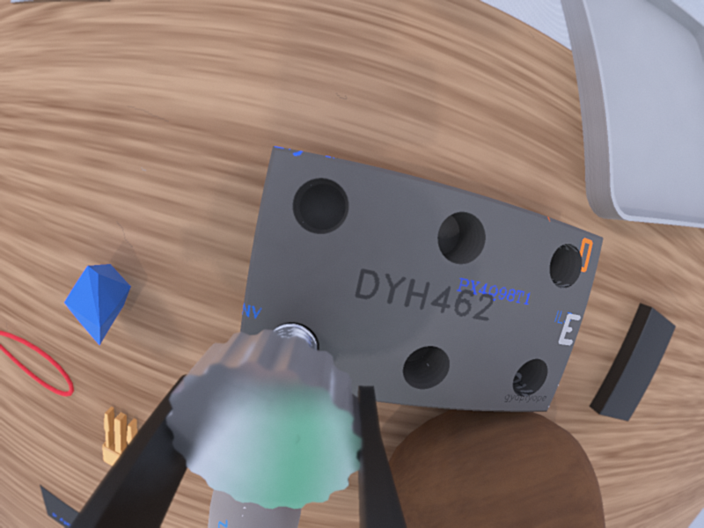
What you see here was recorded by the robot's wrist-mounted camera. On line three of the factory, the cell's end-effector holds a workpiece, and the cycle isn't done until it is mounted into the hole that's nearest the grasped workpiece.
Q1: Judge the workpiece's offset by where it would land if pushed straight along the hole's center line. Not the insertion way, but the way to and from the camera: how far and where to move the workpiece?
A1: 1 mm farther from the camera

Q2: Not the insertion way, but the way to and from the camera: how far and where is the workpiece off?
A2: 1 mm too close to the camera

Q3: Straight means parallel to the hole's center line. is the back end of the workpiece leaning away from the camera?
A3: yes

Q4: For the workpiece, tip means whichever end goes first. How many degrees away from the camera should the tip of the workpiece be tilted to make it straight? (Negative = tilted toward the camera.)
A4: 2°
